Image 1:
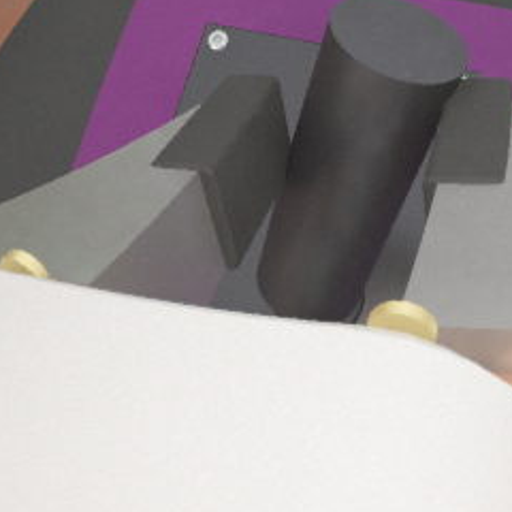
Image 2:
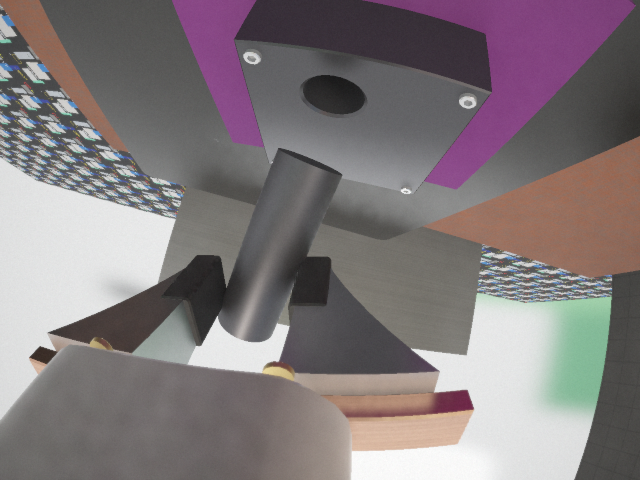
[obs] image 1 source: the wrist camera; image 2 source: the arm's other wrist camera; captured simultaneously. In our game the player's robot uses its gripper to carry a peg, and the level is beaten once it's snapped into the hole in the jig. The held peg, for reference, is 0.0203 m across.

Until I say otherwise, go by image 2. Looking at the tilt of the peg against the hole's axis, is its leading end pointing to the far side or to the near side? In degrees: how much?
Near side, 30°
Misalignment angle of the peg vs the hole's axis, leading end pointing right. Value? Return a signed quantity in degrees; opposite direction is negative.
9
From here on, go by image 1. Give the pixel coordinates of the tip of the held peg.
(308, 282)
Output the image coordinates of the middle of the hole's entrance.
(315, 293)
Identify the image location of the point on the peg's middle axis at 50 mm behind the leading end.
(381, 86)
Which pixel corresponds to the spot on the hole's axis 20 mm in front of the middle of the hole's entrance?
(304, 278)
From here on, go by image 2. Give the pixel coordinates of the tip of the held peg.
(310, 161)
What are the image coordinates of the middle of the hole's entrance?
(332, 98)
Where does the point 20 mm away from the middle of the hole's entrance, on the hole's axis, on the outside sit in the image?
(319, 149)
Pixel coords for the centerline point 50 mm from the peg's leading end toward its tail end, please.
(253, 302)
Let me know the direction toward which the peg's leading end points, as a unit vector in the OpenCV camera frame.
[0.39, -0.88, -0.27]
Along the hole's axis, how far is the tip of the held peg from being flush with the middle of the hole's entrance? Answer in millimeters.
24.9 mm
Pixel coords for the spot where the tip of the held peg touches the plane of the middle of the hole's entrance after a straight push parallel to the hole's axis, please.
(328, 95)
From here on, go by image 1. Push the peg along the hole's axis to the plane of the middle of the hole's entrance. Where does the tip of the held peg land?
(321, 300)
